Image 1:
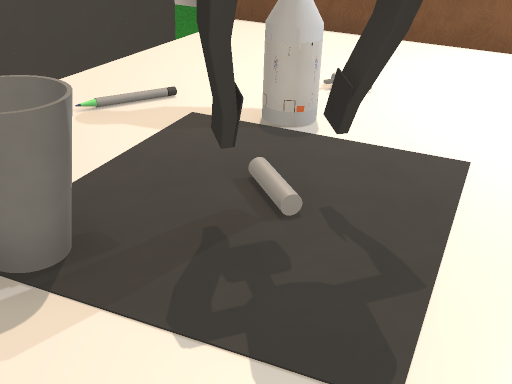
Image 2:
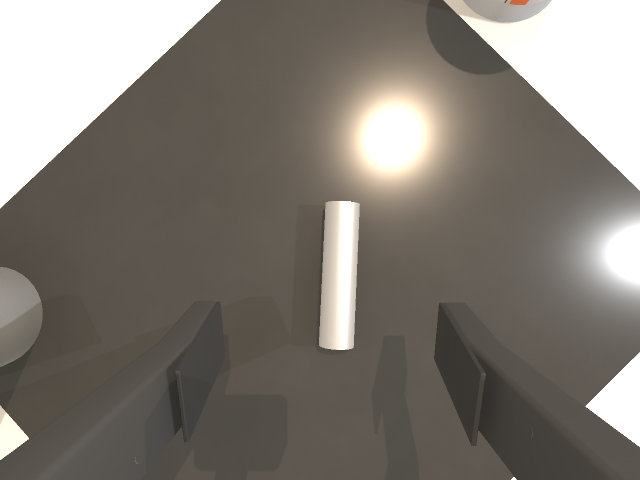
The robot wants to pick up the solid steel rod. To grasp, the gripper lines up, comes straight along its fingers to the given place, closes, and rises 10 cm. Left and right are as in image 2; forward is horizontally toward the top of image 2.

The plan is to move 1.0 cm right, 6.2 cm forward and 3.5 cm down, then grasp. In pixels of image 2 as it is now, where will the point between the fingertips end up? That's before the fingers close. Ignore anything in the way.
(349, 182)

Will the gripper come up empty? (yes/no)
yes

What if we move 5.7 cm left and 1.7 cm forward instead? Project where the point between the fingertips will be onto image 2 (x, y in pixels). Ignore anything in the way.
(177, 283)

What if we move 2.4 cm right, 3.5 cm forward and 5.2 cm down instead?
(375, 242)

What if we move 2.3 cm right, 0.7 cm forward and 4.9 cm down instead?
(375, 298)

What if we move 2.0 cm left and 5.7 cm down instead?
(290, 310)

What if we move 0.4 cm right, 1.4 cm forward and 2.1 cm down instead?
(338, 289)

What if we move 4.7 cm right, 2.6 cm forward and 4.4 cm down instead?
(427, 261)

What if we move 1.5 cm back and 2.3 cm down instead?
(329, 355)

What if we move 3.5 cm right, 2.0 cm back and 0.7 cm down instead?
(420, 380)
